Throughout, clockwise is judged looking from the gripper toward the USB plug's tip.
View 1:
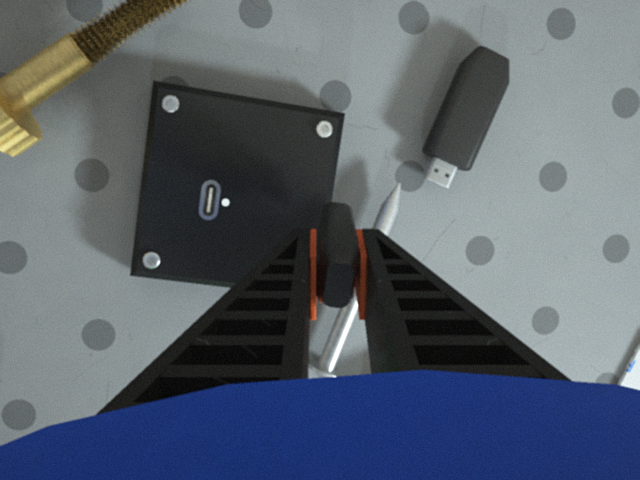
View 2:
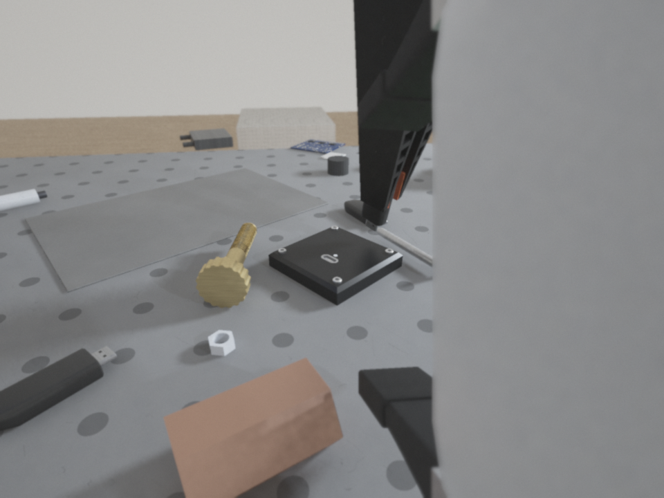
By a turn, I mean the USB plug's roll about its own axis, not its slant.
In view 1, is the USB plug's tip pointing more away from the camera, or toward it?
away
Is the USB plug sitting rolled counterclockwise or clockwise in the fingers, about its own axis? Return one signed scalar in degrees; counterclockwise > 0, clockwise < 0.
-7
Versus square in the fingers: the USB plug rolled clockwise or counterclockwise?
clockwise
